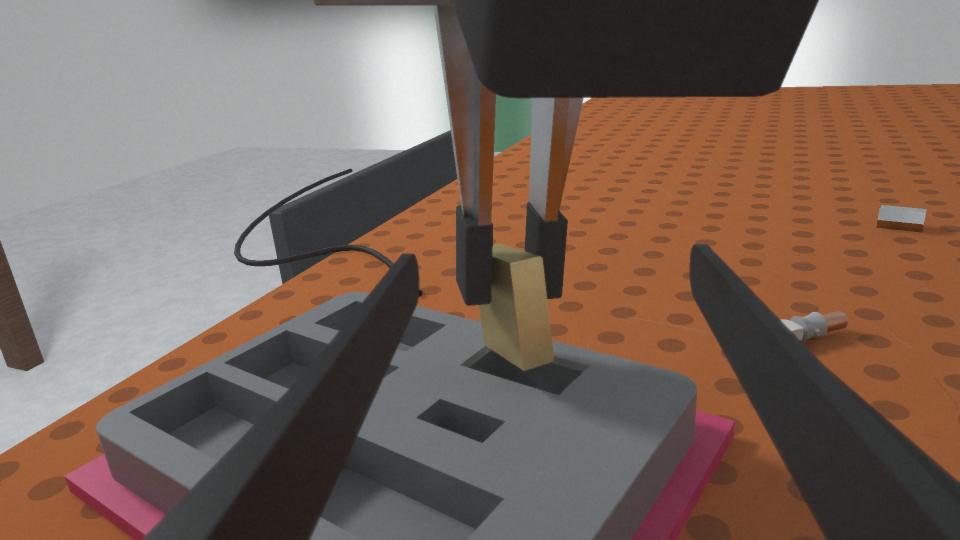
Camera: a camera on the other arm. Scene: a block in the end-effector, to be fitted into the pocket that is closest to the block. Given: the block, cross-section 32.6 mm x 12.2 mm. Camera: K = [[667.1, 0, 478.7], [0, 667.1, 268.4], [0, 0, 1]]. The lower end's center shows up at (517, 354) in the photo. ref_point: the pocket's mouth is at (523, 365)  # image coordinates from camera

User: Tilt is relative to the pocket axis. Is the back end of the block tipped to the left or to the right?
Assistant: left
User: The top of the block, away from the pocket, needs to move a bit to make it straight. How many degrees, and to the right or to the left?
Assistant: 3.8° to the right
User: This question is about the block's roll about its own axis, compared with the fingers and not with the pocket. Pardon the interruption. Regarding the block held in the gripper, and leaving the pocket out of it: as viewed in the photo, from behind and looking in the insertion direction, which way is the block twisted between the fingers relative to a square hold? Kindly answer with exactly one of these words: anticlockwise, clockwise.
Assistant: anticlockwise
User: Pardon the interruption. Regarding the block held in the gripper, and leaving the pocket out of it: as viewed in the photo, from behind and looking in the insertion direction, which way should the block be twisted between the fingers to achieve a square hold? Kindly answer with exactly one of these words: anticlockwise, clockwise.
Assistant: clockwise
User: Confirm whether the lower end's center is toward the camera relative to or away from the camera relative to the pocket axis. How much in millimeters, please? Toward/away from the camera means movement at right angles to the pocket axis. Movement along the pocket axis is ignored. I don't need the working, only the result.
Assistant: Toward, 1.0 mm
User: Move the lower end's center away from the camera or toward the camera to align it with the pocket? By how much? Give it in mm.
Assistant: Away, 1.0 mm
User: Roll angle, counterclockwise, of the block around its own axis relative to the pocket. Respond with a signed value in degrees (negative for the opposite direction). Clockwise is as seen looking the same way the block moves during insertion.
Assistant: -29.5
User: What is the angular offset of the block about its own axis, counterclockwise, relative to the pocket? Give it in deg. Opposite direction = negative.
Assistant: -29.5
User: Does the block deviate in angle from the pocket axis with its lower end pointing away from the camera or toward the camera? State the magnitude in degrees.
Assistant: Toward, 7.7 degrees
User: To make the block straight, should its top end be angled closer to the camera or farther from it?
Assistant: It should be angled closer to the camera.
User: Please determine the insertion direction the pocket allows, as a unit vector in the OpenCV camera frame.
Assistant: [0.07, 0.92, 0.37]
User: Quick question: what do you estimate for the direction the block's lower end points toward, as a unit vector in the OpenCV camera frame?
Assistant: [0.13, 0.96, 0.24]
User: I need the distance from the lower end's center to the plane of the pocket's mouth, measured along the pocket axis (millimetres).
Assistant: 5.5 mm
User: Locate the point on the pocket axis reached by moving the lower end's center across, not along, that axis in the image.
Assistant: (523, 352)
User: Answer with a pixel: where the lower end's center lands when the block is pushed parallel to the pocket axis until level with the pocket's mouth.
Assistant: (518, 367)
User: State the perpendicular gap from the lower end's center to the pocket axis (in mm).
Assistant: 2.2 mm
